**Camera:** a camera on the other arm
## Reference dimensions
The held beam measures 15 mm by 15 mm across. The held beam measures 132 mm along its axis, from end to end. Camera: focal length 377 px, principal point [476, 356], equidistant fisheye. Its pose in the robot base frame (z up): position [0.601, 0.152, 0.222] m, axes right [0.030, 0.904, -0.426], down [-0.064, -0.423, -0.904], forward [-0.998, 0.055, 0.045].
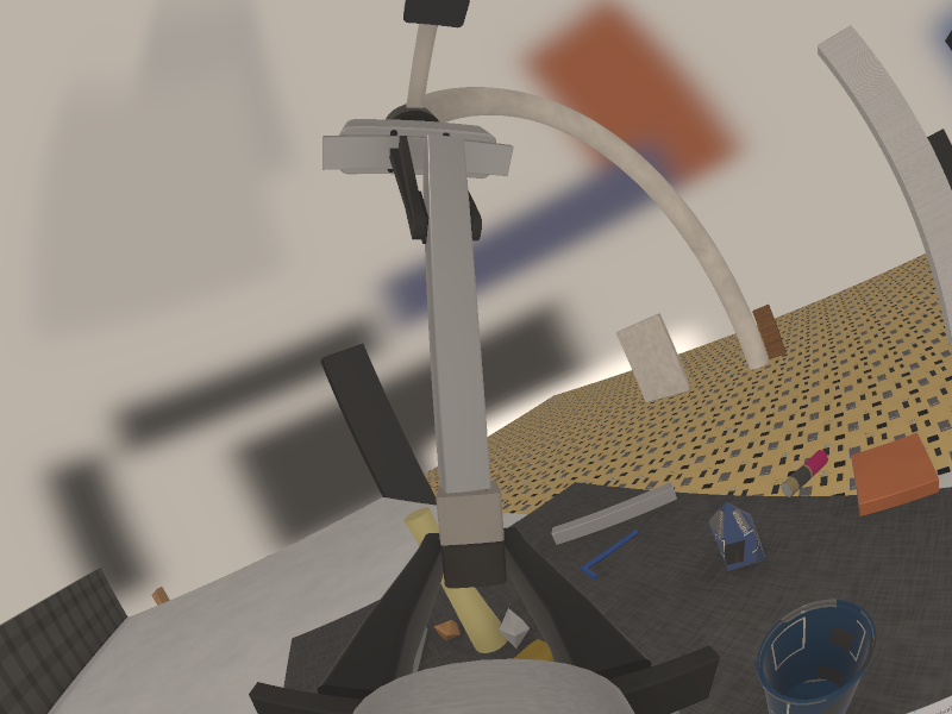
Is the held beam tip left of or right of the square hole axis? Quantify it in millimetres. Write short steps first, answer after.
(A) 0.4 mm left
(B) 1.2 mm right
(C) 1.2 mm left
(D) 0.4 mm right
Leading end at [464, 486], square hole at [468, 488]
Gap along the axis ≈ 8.7 mm
Pushed straight in, it lands at [466, 510]
Its miss has a component of 3.2 px left
Scale that way ≈ 2.58 px/mm
Offset = 3.2 / 2.58 = 1.2 mm
Final answer: C
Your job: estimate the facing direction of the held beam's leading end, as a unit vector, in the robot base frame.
[0.06, -0.36, -0.93]
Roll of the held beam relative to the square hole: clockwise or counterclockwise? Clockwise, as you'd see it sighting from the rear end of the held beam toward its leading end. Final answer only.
counterclockwise
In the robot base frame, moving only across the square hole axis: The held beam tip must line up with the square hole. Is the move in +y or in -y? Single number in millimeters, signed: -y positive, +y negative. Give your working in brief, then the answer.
Move right ≈ 1.3 mm, along [-0.02, 0.93, -0.36]
Move away from the camera ≈ 35.4 mm, along [-1.00, -0.04, -0.05]
y: 1.3 × 0.93 + 35.4 × -0.04 = -0.2 mm
Final answer: 0.2
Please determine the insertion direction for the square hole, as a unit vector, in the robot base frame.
[0.06, -0.36, -0.93]
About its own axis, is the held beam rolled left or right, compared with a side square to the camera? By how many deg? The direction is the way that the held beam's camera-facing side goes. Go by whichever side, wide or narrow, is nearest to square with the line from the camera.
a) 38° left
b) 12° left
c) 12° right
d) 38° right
c
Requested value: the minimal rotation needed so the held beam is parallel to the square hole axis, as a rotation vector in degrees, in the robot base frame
[0, 0, 0]
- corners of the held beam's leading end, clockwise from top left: [439, 484], [480, 480], [492, 488], [446, 493]
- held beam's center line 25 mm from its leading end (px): [458, 413]
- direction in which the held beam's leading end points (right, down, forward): [0.07, 0.99, -0.12]
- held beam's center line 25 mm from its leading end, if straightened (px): [459, 413]
